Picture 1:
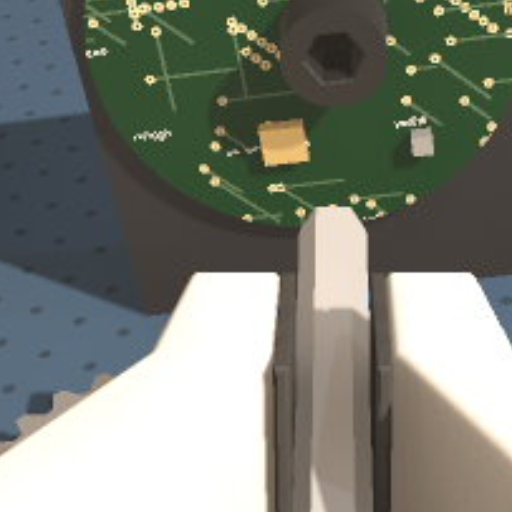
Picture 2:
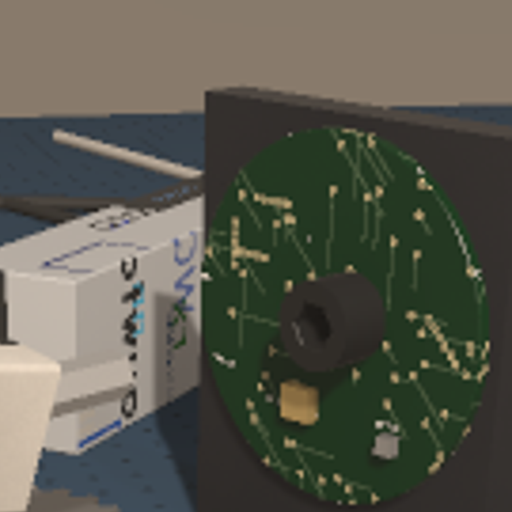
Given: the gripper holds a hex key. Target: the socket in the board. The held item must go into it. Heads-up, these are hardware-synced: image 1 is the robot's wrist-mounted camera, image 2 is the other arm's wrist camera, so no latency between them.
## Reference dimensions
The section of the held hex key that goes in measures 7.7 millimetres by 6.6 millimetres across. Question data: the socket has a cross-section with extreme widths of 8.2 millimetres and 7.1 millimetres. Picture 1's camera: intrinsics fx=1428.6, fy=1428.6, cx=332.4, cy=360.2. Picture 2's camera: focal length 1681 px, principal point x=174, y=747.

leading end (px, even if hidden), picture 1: x=332, y=228
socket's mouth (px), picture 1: x=334, y=58
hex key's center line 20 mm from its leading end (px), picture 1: x=332, y=334
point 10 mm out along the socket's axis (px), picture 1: x=334, y=93
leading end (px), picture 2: x=120, y=373
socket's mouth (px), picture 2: x=312, y=327
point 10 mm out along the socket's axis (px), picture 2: x=271, y=337
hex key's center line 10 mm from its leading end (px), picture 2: x=70, y=385
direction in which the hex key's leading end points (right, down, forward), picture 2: [0.72, -0.33, 0.62]
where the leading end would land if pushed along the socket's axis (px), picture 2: x=312, y=323
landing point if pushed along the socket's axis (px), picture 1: x=332, y=54

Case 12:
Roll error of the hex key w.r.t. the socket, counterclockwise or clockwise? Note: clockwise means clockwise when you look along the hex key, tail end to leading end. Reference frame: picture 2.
clockwise

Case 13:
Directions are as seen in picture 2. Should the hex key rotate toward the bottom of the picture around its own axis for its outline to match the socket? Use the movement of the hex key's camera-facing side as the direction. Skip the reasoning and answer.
no

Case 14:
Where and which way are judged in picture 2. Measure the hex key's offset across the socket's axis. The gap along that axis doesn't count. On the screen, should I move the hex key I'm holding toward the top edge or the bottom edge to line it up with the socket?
bottom

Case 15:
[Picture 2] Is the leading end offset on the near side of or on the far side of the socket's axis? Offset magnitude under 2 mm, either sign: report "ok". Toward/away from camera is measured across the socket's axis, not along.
ok

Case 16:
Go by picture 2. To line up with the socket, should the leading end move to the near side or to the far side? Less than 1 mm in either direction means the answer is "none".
none
